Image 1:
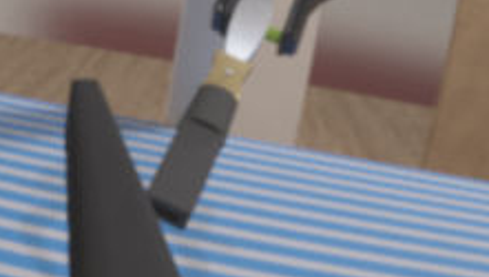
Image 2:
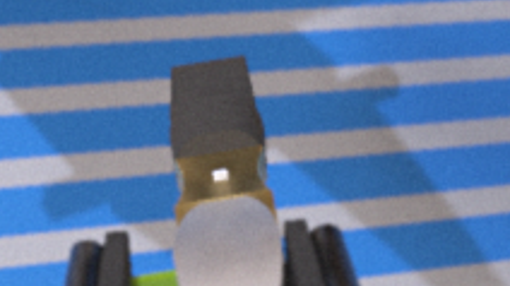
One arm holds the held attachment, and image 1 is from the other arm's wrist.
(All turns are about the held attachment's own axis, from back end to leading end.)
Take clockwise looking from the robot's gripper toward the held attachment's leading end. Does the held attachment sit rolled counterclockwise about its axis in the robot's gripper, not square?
Yes
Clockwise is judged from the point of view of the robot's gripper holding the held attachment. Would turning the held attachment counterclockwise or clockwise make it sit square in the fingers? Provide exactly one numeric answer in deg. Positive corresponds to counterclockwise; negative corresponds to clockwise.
-6
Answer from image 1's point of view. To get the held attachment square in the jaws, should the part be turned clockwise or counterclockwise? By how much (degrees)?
6° counterclockwise
